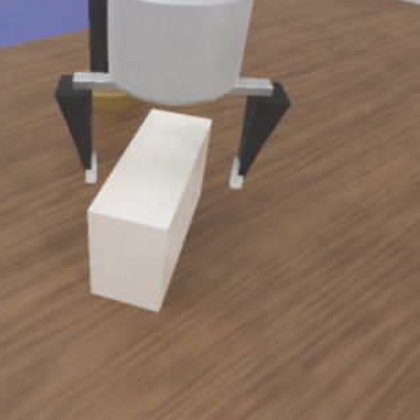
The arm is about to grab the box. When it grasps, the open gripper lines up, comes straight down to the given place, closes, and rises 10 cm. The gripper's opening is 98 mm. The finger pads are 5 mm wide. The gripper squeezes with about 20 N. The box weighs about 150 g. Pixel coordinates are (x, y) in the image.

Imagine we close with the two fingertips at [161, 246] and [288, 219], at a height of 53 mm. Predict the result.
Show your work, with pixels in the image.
Way in: a finger hits the box at [160, 212].
Answer: A finger hits the box on the way in.
